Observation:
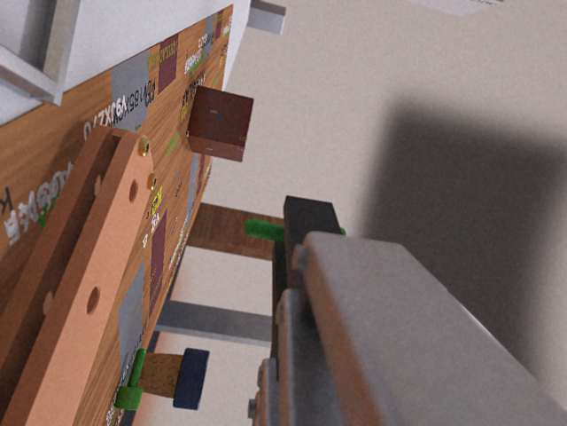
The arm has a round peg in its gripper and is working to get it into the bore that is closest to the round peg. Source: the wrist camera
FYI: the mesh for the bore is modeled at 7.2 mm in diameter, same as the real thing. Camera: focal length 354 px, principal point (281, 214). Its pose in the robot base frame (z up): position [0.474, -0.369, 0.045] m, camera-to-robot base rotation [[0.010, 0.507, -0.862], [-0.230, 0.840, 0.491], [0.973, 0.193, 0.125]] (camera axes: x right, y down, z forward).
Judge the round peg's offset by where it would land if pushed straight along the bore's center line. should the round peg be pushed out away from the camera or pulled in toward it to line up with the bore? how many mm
pushed out away from the camera, 4 mm
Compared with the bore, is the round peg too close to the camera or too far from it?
Too close
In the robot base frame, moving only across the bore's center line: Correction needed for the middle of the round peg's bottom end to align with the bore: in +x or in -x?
-x
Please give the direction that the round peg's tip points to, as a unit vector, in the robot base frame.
[-0.04, -0.03, -1.00]
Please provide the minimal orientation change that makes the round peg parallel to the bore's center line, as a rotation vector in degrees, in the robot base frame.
[2, -2, 0]
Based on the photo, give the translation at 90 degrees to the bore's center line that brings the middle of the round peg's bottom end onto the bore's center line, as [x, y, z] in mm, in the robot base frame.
[-5.2, -1.4, 0.0]
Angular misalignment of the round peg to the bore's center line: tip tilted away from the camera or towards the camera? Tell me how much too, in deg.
1 deg away
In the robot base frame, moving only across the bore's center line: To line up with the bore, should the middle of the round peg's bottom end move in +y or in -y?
-y
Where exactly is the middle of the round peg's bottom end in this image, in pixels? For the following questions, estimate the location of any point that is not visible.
(244, 225)
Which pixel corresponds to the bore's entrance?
(133, 190)
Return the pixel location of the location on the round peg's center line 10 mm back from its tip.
(275, 232)
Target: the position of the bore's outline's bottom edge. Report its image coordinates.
(131, 202)
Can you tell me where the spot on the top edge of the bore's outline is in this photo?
(136, 179)
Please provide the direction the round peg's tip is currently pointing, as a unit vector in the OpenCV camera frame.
[-0.97, -0.23, -0.11]
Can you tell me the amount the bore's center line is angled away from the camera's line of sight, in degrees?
74
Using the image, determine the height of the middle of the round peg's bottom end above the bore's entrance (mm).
35
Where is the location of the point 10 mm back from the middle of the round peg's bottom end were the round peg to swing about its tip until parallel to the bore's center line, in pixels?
(275, 231)
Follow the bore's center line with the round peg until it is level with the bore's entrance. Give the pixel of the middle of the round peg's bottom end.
(127, 202)
